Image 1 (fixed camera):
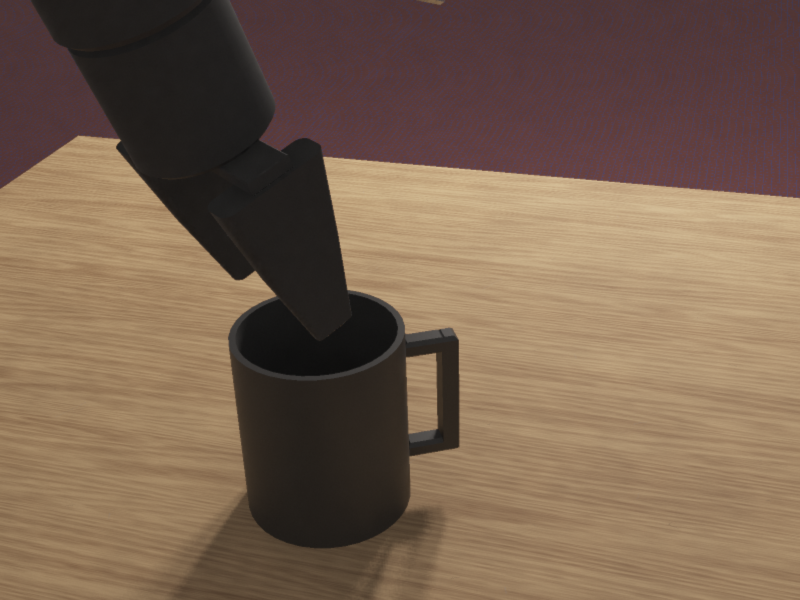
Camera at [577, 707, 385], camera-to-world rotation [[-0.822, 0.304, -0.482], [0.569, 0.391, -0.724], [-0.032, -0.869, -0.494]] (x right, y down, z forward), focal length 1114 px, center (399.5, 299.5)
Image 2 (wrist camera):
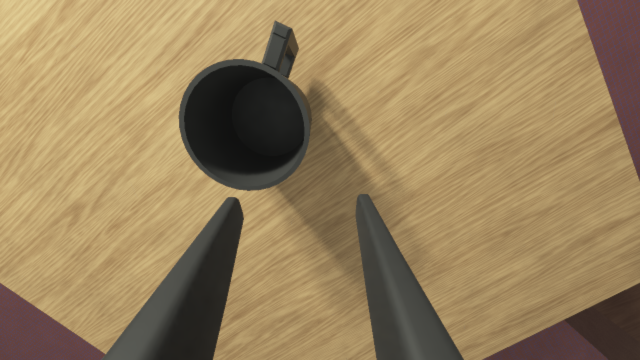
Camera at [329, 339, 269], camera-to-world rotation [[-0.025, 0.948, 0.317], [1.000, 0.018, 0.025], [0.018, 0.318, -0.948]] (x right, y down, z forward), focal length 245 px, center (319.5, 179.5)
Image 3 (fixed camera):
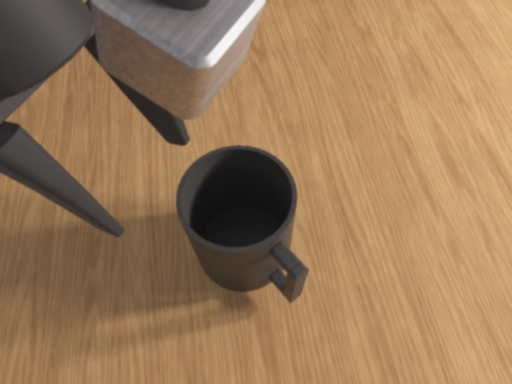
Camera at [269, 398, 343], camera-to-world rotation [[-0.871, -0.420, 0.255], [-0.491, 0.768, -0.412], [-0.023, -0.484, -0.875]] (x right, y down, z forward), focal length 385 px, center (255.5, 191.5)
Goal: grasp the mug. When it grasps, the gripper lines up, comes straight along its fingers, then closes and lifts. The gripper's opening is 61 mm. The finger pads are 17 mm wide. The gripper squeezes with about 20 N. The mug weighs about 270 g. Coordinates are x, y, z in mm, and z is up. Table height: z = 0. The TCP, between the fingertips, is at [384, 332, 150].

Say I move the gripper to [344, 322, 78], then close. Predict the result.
It's held firmly, and lifts cleanly.

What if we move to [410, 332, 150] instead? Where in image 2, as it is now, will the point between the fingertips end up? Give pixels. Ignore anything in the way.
[299, 249]

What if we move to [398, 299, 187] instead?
[210, 275]
